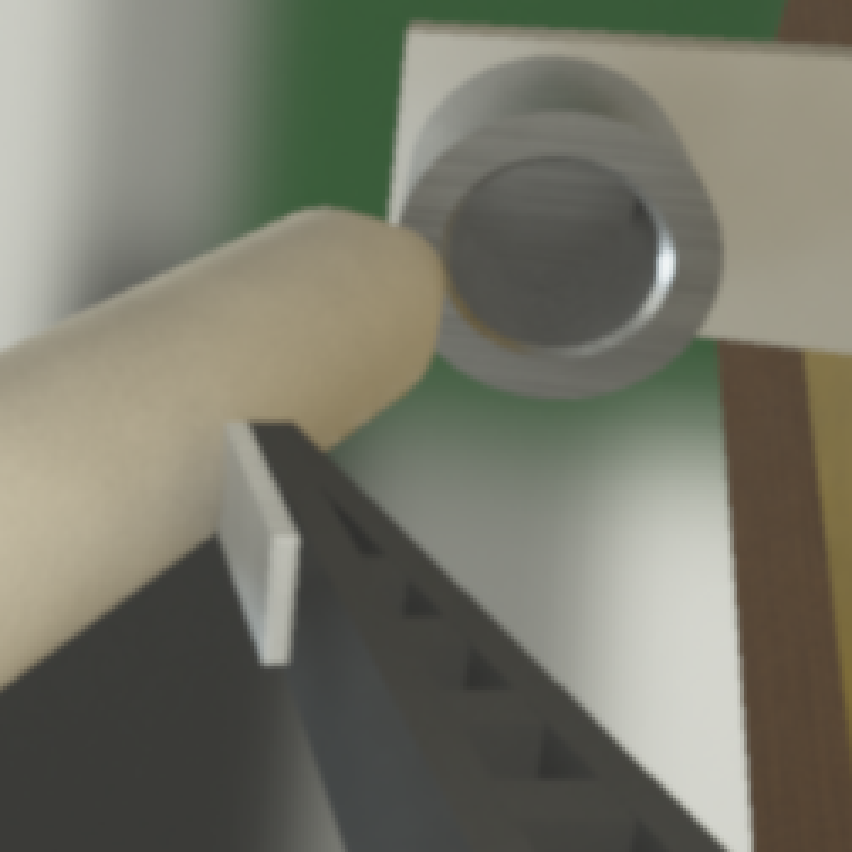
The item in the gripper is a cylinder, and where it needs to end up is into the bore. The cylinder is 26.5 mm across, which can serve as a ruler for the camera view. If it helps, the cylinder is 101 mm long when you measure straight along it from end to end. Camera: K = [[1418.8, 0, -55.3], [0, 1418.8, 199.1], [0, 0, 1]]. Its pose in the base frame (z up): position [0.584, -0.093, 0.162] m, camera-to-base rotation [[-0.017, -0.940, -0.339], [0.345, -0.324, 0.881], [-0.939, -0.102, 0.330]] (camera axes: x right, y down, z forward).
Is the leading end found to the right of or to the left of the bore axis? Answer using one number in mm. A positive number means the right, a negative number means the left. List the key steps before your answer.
Leading end at (391, 277), bore at (552, 259)
Gap along the axis ≈ 11.3 mm
Pushed straight in, it lands at (396, 251)
Its miss has a component of 156.4 px to the left
Scale that way ≈ 7.61 px/mm
Offset = 156.4 / 7.61 = 20.6 mm
So: -20.6

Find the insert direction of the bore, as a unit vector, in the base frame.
[-0.05, 1.00, 0.00]

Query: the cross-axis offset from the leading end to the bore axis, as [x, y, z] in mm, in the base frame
[1.4, 0.1, -20.5]

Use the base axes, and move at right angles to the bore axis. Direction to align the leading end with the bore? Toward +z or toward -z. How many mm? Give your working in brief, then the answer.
Move to the right ≈ 20.6 mm, along [0.07, 0.00, -1.00]
Move away from the viewer ≈ 0.1 mm, along [-1.00, -0.05, -0.07]
z: 20.6 × -1.0 + 0.1 × -0.07 = -20.6 mm
So: -z, 20.6 mm

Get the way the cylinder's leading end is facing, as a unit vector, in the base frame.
[-0.05, 0.93, -0.37]

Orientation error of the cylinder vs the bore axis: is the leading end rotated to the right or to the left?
Right

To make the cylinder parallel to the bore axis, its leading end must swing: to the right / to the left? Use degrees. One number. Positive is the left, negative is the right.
22
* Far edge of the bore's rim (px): (547, 351)
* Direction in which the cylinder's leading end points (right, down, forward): [0.67, -0.22, 0.71]
